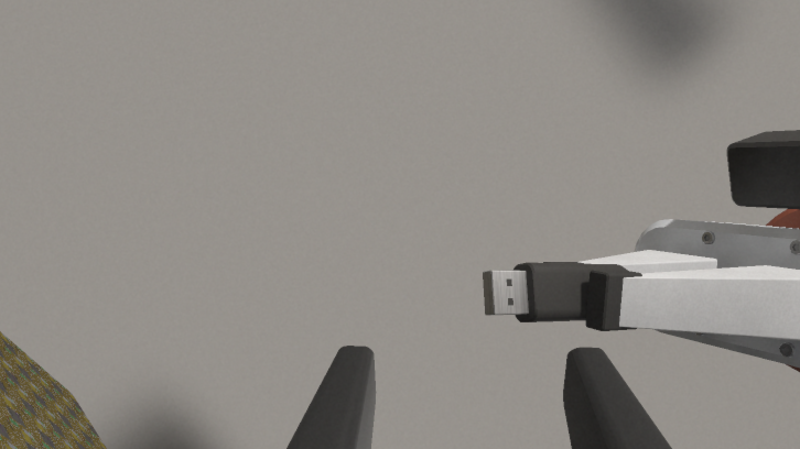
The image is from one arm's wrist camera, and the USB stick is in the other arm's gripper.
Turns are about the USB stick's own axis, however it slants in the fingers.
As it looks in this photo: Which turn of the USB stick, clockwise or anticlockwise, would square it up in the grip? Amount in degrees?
Clockwise, 14 degrees
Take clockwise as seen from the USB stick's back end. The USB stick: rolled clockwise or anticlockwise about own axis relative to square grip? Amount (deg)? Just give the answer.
Clockwise, 14 degrees
